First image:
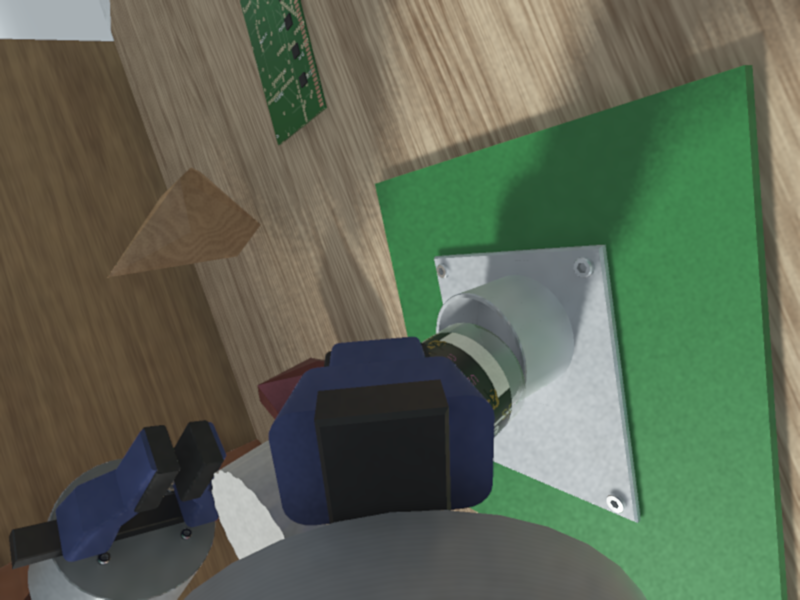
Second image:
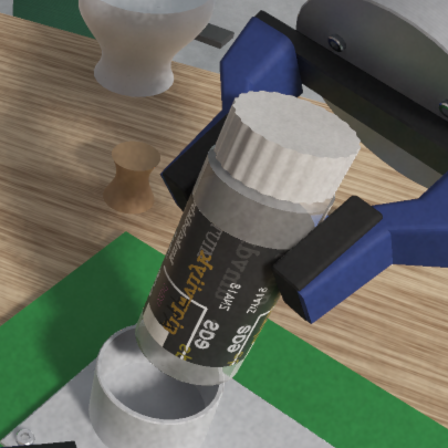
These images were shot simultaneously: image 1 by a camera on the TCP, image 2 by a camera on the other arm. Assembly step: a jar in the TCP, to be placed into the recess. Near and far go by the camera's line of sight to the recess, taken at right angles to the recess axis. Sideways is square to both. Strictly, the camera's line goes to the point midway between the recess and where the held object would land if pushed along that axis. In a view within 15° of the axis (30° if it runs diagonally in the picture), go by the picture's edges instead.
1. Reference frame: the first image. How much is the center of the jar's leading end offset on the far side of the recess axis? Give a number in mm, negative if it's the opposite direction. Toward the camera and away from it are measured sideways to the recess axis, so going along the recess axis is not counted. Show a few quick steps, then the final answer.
The first image: leading end at (479, 371), recess at (476, 352)
The second image: leading end at (185, 349), recess at (160, 370)
Let g be the gap along the axis, d the offset away from the first image's camera, and s the offset downward in the first image
s ≈ 5.4 mm
In the first image it looks 1.7 mm out along the axis: 0.78 g + 0.63 d - 0.01 s = 1.7
In the second image it looks 8.0 mm out along the axis: 0.63 g - 0.77 d + 0.01 s = 8.0
Solving: g = 6.4 mm, d = -5.1 mm
Final answer: -5.1
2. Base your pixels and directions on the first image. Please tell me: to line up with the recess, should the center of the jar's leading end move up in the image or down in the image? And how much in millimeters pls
up, 5.4 mm
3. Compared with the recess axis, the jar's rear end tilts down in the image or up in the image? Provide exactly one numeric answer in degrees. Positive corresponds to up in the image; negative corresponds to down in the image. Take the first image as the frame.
-7
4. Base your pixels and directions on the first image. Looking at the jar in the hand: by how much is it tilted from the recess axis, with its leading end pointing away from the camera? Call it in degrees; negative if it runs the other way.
9
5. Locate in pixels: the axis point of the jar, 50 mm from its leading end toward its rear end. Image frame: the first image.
(355, 467)
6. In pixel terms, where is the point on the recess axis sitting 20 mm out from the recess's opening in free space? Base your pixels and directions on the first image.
(427, 375)
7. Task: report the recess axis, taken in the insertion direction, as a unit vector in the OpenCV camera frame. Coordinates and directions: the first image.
[0.79, -0.27, 0.54]
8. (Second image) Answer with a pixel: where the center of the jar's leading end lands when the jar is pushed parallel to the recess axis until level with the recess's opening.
(181, 362)
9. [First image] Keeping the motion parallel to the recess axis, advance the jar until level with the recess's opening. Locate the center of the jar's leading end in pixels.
(494, 363)
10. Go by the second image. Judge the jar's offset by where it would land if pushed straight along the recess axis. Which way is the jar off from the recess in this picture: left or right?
right
